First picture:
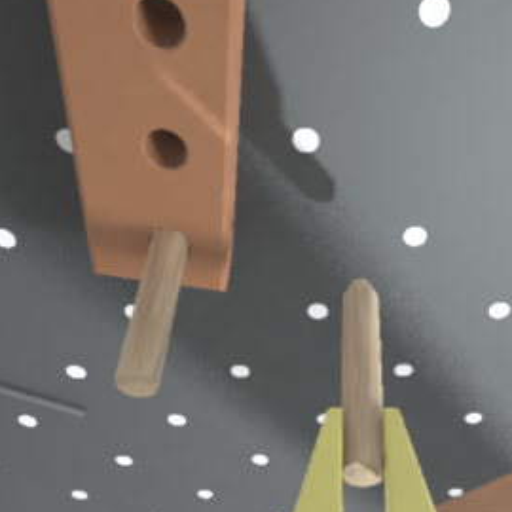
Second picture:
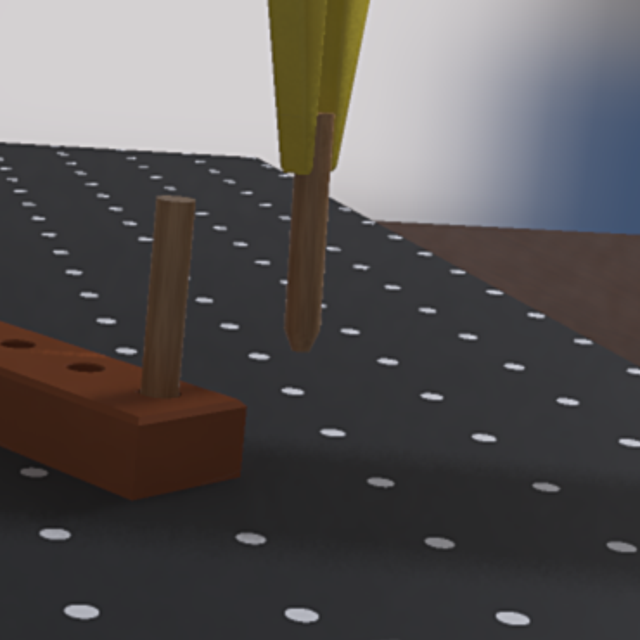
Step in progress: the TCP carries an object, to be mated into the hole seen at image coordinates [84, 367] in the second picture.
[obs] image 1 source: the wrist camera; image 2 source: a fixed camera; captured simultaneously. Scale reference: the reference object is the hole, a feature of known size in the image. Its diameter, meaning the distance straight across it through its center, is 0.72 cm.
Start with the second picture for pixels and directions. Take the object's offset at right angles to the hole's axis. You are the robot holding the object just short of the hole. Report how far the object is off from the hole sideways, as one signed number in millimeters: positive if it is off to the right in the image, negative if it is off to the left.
+41.0 mm

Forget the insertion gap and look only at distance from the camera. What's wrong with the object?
Too far from the camera.

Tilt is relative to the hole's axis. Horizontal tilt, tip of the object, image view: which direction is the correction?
Left

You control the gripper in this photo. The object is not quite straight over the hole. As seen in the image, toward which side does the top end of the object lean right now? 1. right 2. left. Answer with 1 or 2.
2

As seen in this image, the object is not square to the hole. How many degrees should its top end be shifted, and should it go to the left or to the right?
2 degrees, to the right
